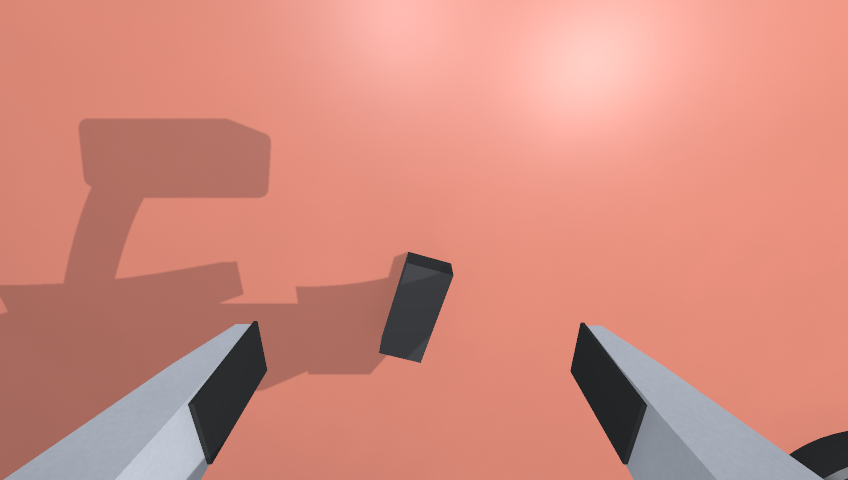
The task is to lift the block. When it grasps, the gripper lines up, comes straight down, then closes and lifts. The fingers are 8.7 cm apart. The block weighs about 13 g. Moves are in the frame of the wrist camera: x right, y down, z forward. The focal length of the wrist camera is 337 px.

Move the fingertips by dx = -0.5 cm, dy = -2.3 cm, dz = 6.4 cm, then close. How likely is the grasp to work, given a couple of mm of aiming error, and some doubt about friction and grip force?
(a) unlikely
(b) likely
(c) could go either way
c

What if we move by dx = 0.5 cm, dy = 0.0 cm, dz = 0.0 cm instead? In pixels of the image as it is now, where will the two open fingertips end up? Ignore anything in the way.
[279, 346] and [591, 347]

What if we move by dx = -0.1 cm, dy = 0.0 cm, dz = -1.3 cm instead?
[230, 363] and [594, 365]

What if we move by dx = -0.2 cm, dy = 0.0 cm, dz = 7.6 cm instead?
[331, 298] and [503, 299]
